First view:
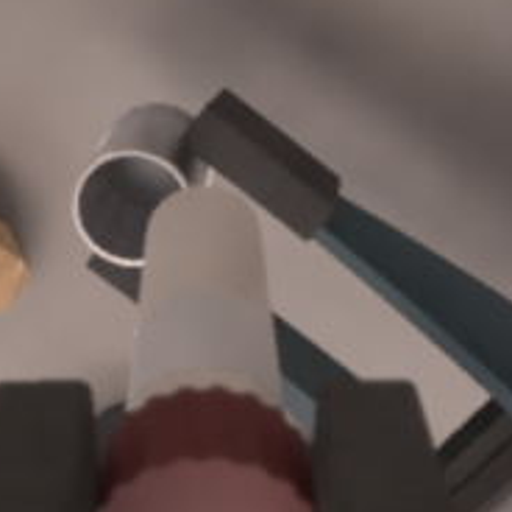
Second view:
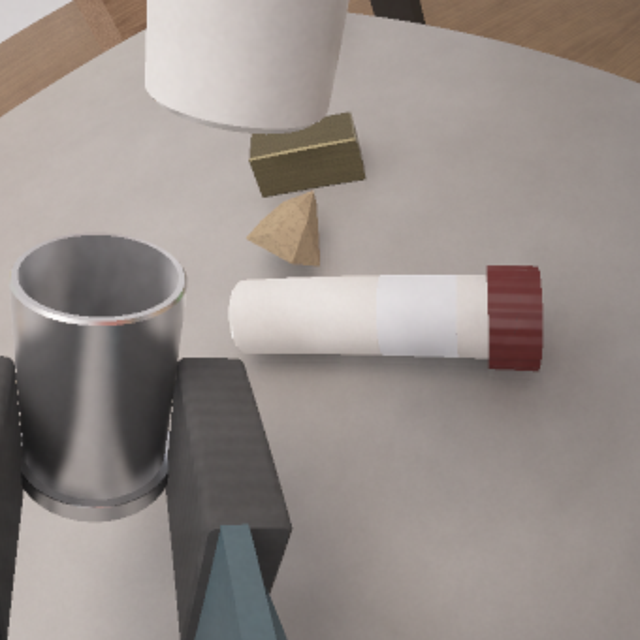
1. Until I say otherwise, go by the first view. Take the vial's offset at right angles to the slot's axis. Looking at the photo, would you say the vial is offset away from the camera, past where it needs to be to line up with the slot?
No
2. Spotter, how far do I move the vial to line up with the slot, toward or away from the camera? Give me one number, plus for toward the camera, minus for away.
-10.0 mm
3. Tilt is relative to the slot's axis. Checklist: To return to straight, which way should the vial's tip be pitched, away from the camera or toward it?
The tip should be pitched 3° away from the camera.
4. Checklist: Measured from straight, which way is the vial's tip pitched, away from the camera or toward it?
The tip is pitched 3° toward the camera.
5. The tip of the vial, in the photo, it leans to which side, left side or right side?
left
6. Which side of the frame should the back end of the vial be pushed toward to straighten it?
Left
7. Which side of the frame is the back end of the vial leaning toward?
Right
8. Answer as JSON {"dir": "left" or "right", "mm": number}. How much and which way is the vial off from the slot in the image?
{"dir": "right", "mm": 13.4}
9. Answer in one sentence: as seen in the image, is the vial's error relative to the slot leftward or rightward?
Its error is rightward.
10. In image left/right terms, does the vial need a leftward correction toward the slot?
Yes
